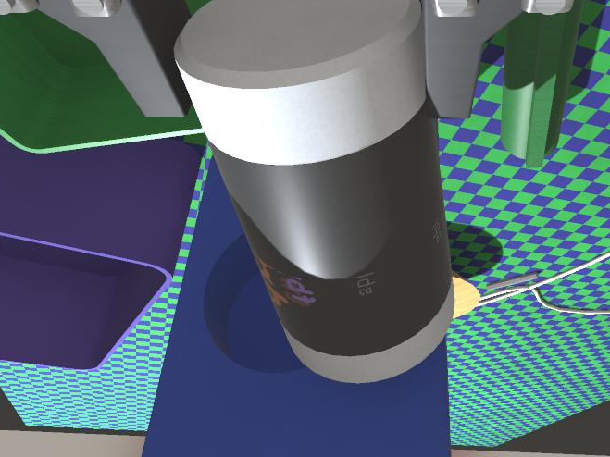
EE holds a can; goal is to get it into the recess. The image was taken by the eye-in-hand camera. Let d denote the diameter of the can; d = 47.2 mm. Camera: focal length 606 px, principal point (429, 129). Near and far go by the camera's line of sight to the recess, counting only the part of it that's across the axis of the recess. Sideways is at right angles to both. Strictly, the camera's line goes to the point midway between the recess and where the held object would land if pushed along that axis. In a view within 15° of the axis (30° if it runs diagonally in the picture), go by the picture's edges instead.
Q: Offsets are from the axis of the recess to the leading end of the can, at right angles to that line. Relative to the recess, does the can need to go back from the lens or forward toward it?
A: Back from the lens, 18.2 mm.
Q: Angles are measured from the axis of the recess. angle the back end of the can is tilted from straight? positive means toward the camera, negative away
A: -17°
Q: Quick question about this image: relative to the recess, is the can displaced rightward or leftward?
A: It's displaced rightward.
